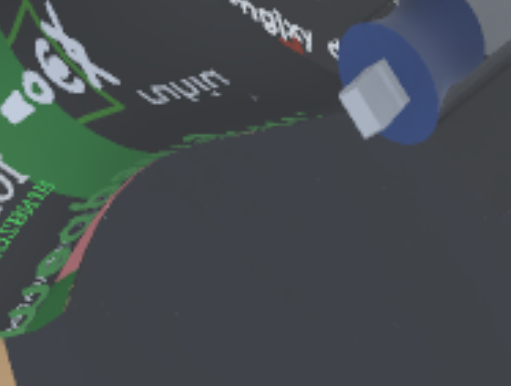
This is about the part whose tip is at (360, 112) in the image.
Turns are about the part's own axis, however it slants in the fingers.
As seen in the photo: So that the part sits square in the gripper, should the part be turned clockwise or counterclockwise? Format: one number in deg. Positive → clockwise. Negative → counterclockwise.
-8
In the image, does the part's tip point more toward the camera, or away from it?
Toward
